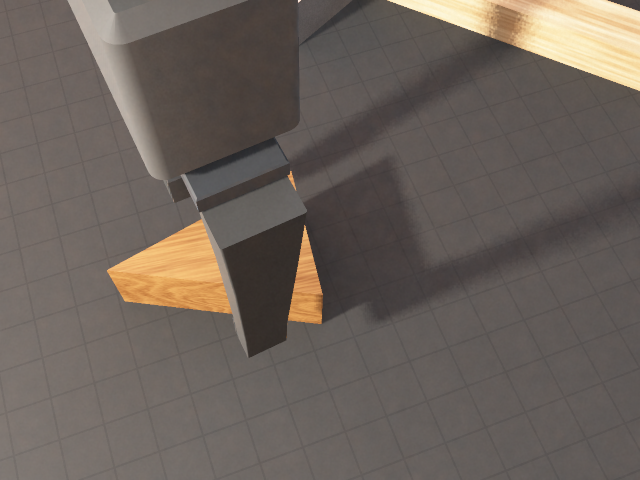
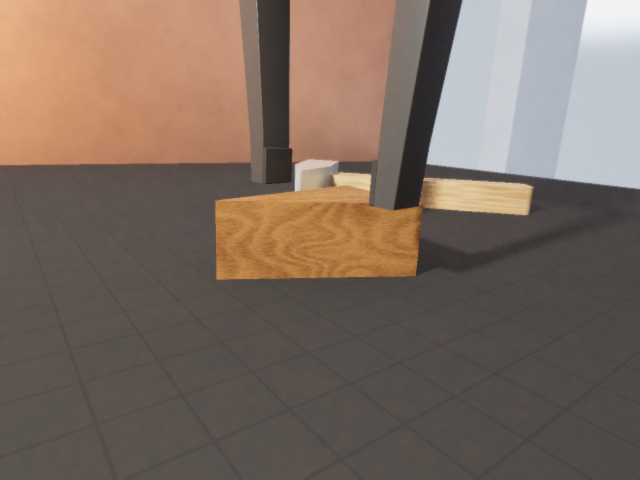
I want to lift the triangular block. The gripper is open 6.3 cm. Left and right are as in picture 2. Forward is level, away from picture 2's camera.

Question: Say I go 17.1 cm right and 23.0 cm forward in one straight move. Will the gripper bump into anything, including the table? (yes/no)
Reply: no
